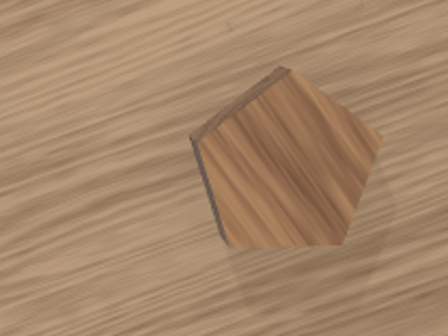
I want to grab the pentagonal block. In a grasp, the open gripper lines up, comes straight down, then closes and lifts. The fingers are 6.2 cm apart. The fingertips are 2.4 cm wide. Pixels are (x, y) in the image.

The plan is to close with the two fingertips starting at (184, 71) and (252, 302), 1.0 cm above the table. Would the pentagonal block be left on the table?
No
